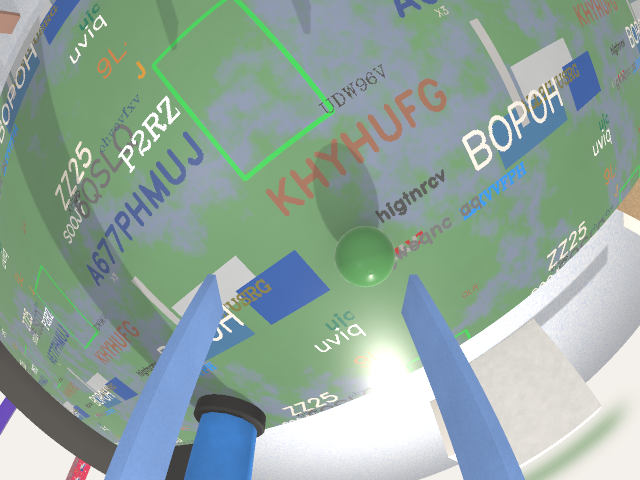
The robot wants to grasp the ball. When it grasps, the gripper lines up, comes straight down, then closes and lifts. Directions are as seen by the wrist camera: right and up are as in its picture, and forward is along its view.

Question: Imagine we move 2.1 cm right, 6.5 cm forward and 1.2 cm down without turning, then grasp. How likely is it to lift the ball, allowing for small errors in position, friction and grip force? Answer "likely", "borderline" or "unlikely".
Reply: unlikely
